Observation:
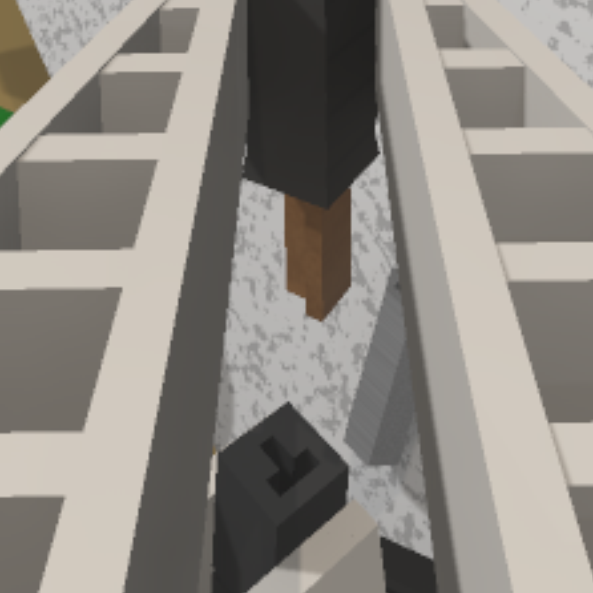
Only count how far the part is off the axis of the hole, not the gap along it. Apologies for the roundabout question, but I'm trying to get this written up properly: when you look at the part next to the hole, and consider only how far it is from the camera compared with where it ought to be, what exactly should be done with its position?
Move it farther from the camera
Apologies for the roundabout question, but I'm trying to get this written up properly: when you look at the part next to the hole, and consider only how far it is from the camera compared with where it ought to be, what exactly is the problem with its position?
It's too close to the camera
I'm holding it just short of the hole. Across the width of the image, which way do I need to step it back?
To the left.
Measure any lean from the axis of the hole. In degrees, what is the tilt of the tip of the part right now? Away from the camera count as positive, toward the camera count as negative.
-3.9°
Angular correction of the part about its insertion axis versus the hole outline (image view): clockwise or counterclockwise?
clockwise
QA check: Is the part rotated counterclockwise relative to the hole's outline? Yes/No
Yes
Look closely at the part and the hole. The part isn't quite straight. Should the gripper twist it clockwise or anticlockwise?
clockwise
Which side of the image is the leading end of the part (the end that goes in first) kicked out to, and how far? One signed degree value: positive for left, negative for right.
-3.8°
